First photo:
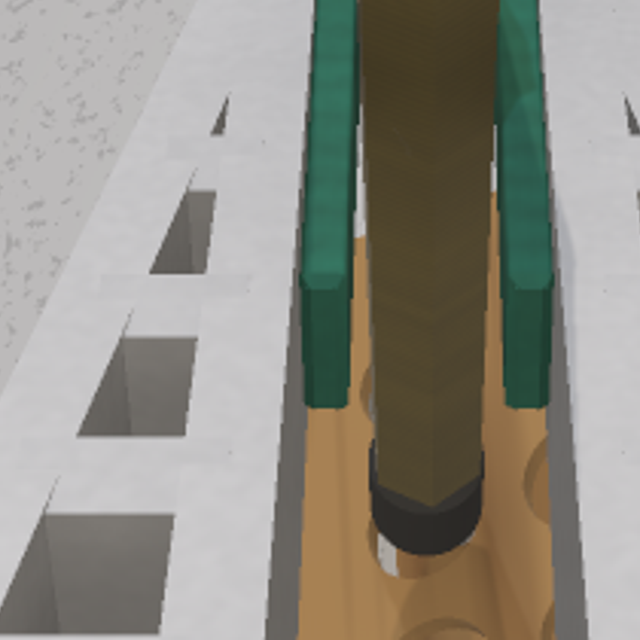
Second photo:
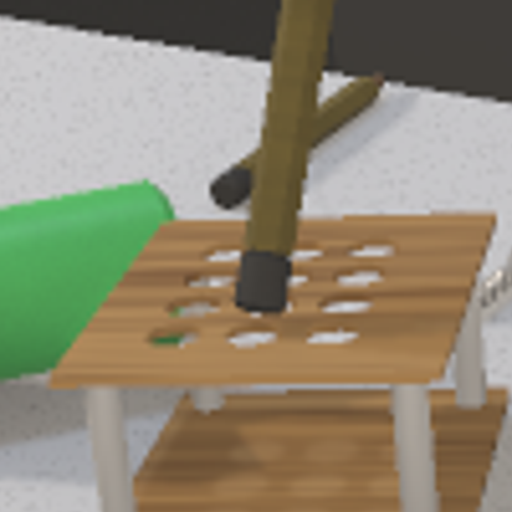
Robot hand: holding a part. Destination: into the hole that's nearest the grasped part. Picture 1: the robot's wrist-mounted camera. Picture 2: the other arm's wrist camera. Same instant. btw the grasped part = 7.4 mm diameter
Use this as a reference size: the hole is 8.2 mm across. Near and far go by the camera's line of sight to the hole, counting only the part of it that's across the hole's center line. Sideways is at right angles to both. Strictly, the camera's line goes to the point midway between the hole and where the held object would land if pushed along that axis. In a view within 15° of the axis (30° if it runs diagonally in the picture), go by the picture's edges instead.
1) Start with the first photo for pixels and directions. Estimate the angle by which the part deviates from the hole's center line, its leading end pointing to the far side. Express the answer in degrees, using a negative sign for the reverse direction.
21
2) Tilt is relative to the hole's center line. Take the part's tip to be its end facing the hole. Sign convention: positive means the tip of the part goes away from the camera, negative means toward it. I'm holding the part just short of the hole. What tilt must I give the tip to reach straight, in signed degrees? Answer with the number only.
-21
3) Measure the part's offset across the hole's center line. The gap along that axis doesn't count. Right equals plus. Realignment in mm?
-1 mm
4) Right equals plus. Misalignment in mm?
1 mm
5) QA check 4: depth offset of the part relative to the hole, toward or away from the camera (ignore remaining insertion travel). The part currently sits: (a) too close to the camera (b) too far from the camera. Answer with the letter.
a
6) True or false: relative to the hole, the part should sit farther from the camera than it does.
True
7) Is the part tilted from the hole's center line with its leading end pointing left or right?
Left
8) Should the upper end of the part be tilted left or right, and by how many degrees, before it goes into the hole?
Left, 15 degrees
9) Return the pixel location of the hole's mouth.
(423, 521)
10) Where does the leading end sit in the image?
(426, 507)
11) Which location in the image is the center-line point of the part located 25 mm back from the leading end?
(426, 331)
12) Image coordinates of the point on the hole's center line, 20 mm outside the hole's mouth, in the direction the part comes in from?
(289, 362)
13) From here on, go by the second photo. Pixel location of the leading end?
(258, 313)
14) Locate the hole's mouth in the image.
(252, 333)
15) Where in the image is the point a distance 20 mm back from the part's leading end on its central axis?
(280, 172)
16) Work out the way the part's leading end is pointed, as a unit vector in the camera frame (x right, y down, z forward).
[-0.16, 0.99, -0.01]
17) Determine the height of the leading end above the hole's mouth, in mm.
3
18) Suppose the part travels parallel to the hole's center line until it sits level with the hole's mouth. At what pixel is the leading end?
(260, 330)
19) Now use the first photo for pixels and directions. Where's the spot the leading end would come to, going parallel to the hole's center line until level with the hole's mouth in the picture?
(442, 527)
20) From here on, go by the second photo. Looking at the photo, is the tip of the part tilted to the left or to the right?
To the left.
